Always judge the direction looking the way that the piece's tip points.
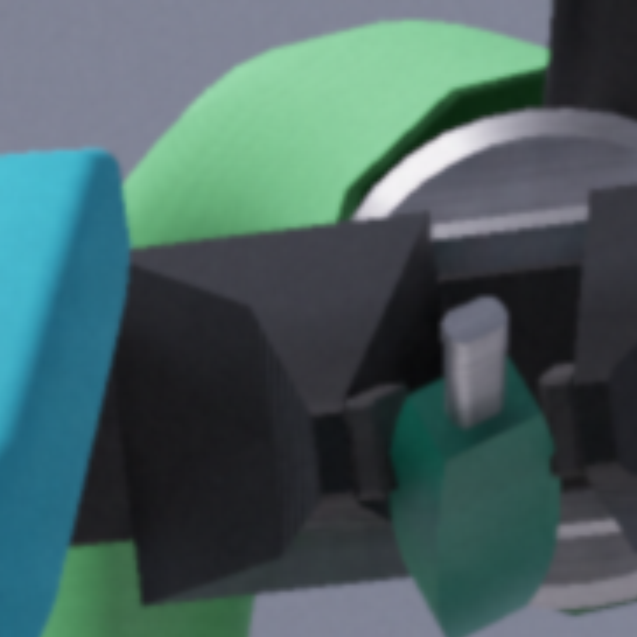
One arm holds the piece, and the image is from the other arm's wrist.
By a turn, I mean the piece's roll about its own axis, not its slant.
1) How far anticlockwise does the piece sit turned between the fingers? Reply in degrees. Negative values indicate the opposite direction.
-24.6
